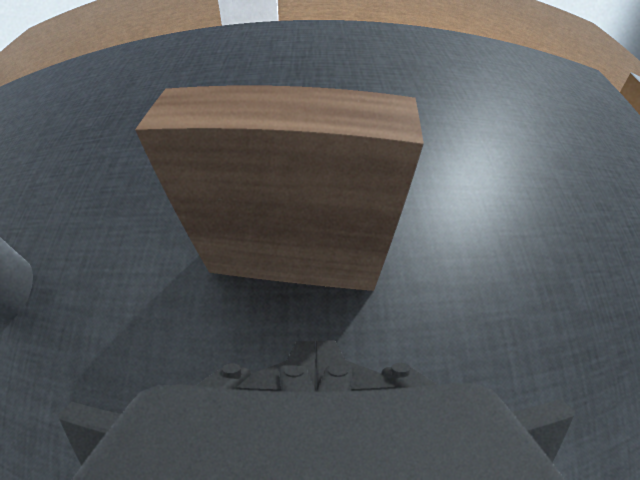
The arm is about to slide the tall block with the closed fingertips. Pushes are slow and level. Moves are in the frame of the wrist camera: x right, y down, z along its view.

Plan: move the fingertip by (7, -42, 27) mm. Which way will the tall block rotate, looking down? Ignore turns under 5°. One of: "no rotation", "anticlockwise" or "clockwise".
anticlockwise

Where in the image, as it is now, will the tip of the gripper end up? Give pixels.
(336, 220)

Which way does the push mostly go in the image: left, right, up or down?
up
